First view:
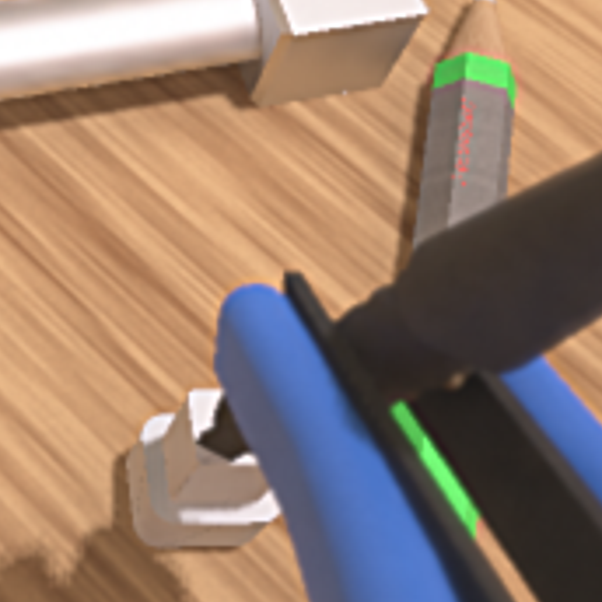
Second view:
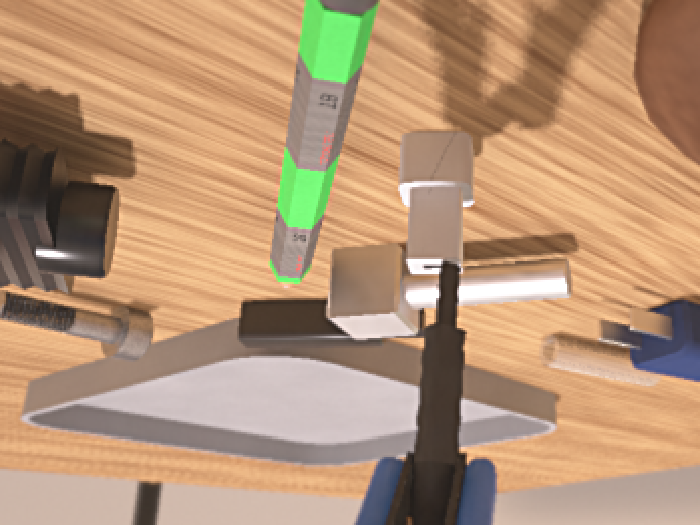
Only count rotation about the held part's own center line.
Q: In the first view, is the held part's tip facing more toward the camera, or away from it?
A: Away
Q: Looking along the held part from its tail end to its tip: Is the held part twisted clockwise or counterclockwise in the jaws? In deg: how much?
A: Clockwise, 28°
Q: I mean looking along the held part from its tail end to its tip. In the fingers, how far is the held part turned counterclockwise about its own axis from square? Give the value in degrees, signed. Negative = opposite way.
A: -28
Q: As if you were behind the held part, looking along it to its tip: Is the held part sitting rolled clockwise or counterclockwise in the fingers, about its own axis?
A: Clockwise
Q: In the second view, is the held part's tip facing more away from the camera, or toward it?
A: Away
